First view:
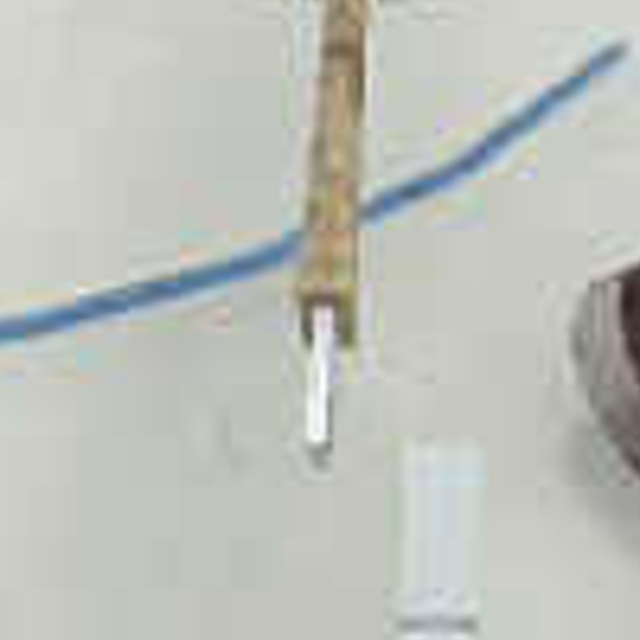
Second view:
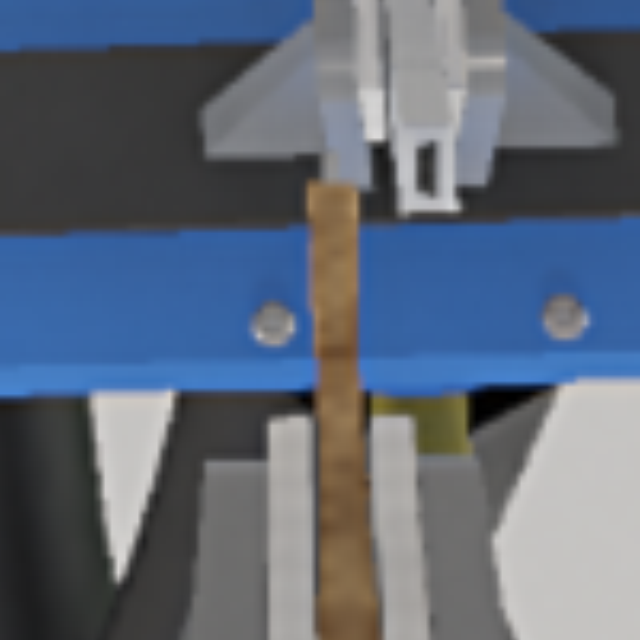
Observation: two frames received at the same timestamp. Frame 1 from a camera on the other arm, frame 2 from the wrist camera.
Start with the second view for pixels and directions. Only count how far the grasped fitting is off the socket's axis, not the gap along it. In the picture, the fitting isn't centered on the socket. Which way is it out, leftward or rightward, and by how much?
Leftward, 7.1 mm
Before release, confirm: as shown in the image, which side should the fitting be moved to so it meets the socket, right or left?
Right
